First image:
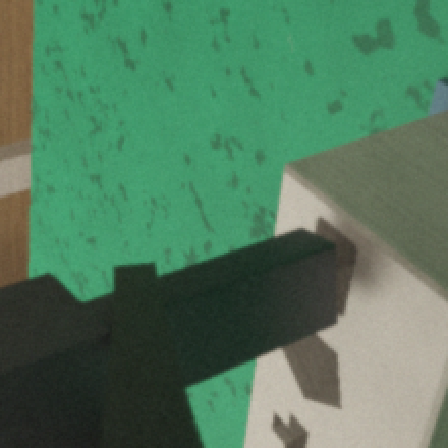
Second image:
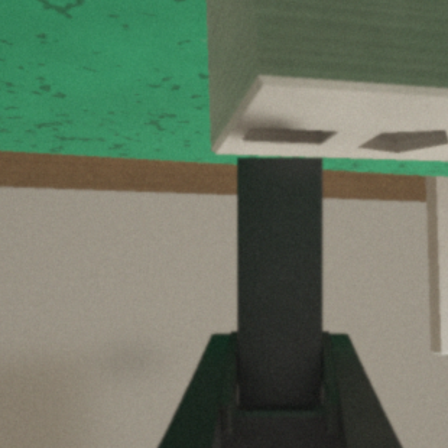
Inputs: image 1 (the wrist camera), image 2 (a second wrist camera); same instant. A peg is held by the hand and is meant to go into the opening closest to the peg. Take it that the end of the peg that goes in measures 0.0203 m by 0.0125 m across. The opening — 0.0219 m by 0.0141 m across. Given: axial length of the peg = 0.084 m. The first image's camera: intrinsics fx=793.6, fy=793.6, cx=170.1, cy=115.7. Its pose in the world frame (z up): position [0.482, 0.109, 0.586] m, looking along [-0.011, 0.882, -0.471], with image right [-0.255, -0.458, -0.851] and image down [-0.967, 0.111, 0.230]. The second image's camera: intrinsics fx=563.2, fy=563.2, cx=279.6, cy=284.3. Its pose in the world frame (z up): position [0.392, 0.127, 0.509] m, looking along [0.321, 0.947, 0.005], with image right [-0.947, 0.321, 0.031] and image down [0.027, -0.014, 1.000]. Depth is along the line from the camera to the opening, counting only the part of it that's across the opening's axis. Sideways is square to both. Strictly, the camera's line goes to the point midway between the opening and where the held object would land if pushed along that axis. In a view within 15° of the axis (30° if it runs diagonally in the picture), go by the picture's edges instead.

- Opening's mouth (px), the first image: [329, 266]
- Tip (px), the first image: [318, 275]
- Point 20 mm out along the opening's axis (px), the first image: [263, 294]
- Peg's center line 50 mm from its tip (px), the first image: [126, 349]
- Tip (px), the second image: [280, 162]
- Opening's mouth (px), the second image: [288, 137]
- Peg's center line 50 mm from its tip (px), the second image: [280, 365]
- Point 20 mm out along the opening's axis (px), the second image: [290, 215]
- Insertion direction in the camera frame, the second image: [-0.03, -1.00, 0.00]
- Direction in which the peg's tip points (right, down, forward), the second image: [0.00, -1.00, -0.01]
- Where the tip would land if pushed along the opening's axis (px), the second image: [279, 132]
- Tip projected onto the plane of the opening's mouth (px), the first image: [343, 265]
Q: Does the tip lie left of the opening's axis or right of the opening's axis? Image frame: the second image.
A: Left
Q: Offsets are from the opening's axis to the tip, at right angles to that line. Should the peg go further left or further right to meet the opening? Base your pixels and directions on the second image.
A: right
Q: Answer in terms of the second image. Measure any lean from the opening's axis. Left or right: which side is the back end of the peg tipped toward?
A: Left
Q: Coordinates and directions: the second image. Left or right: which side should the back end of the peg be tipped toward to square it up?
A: Right
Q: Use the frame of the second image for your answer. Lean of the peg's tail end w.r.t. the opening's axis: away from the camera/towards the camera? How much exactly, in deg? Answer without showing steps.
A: Away, 0.3°
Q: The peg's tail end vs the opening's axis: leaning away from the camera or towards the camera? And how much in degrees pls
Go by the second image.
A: Away, 0.3°
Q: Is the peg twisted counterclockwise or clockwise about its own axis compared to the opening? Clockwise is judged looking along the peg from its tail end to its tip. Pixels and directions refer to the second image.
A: Counterclockwise
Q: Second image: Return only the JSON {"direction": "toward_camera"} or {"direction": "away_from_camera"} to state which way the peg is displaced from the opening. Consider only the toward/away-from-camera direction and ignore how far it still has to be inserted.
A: {"direction": "toward_camera"}
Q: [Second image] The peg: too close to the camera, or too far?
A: Too close
